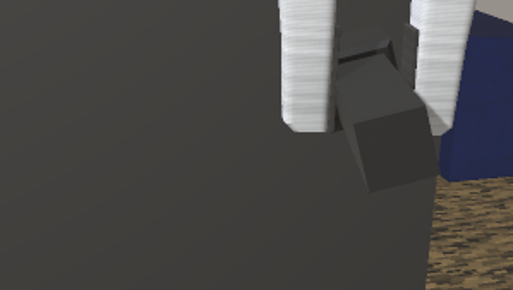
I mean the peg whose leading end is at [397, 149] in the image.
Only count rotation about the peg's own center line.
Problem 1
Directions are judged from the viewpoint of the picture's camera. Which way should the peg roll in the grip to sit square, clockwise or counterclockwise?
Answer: clockwise
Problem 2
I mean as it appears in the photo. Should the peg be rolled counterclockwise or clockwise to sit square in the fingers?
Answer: clockwise
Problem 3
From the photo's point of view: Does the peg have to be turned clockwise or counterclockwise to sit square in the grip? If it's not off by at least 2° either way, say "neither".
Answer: clockwise
